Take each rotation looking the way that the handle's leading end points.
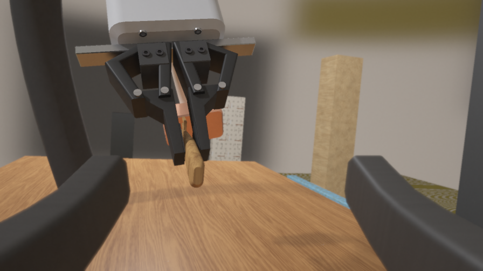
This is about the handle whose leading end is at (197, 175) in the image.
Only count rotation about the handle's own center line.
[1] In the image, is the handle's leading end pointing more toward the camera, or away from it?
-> Toward
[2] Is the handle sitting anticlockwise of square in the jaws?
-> Yes
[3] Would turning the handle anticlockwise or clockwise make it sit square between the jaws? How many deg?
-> 10° clockwise
